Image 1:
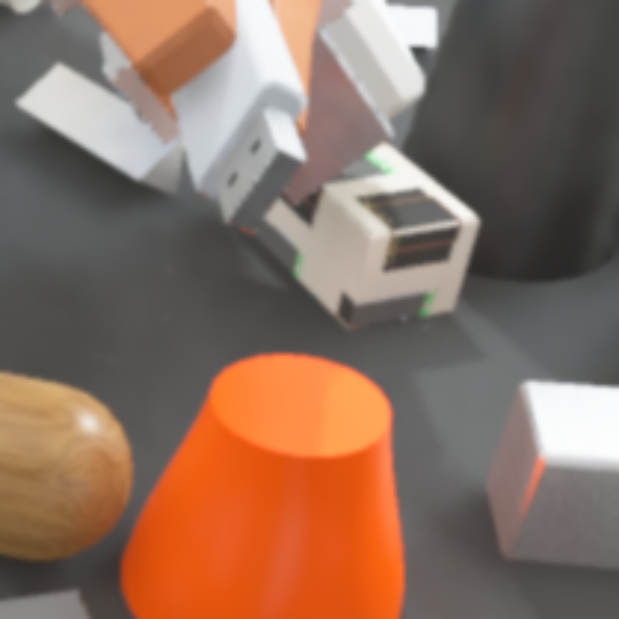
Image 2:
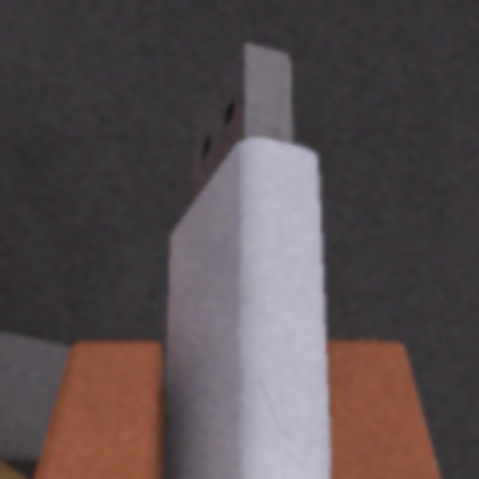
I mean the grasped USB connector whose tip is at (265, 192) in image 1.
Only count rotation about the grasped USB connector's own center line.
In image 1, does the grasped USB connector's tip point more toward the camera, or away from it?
toward
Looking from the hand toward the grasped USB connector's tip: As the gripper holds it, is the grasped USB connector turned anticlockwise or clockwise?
clockwise
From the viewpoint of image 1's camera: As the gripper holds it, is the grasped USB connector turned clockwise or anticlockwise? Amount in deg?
anticlockwise, 23°
